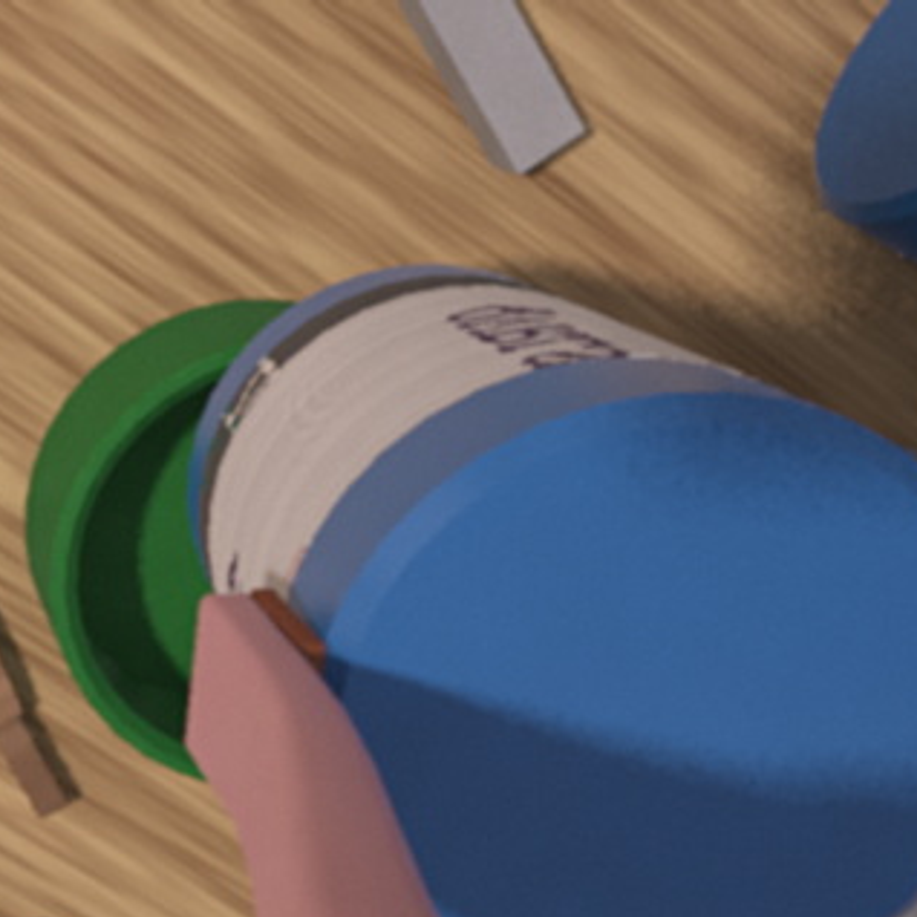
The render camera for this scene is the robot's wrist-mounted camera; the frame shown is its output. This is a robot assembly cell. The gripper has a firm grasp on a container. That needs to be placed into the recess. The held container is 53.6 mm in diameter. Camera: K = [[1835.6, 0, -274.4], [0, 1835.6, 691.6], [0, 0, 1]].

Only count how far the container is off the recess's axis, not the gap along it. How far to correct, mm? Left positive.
4.3 mm

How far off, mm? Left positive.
-4.3 mm

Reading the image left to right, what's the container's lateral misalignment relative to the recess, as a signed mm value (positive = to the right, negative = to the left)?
+4.3 mm

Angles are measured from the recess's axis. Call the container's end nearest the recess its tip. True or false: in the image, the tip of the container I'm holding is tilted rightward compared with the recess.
True

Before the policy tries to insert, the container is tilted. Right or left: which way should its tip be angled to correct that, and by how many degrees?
Left, 6 degrees

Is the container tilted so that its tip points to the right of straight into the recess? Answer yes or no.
yes

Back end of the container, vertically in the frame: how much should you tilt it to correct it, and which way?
2°, down

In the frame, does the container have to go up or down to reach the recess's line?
It has to go down in the frame.

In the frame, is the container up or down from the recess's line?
It's up from the line in the frame.
